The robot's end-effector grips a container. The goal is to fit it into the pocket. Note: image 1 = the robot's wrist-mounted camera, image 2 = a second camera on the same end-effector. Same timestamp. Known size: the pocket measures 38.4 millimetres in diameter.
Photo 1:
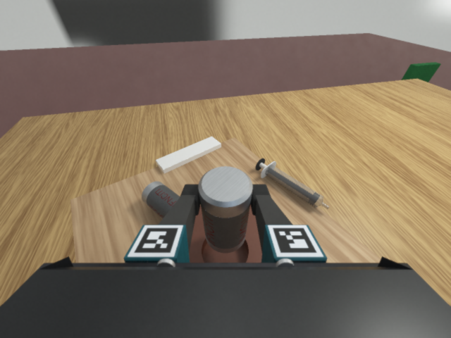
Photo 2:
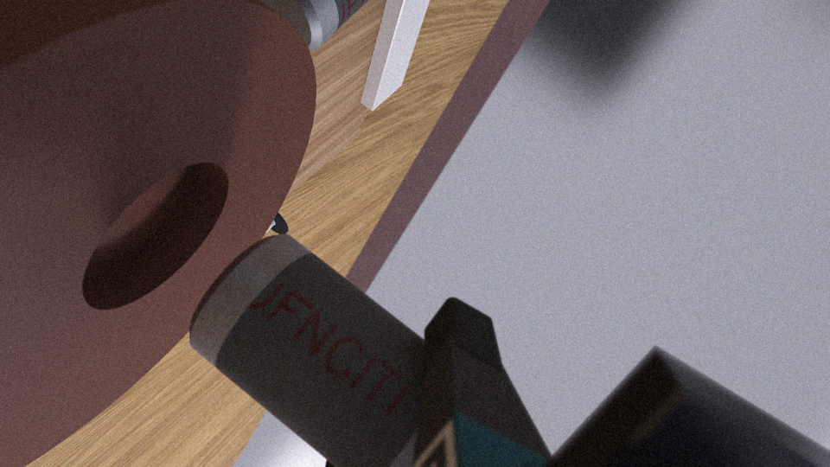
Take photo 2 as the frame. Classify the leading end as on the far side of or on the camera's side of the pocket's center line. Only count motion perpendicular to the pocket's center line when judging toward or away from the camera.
Far side

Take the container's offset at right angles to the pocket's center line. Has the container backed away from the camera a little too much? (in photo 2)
Yes

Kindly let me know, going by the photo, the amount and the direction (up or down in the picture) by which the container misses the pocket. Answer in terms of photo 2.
Up, 1.7 mm
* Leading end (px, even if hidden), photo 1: (225, 234)
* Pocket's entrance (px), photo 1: (225, 249)
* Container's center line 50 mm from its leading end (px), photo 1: (225, 192)
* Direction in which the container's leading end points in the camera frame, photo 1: [0.00, 0.72, 0.69]
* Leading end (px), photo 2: (237, 285)
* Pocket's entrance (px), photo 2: (162, 237)
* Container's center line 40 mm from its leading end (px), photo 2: (385, 404)
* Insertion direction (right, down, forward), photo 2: [-0.79, -0.60, 0.11]
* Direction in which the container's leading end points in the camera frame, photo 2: [-0.79, -0.60, 0.12]
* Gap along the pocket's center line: 18.1 mm
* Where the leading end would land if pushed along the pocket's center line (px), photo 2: (173, 234)
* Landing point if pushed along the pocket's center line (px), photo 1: (225, 245)
